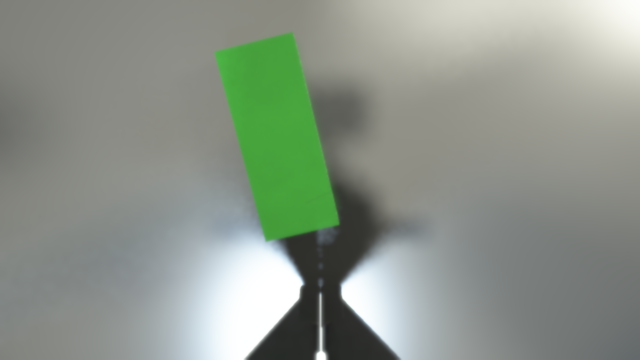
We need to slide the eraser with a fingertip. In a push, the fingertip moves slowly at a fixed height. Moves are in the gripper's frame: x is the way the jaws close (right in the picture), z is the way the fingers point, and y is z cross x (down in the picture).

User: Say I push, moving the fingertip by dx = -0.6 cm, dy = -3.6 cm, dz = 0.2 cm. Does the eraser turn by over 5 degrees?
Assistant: No
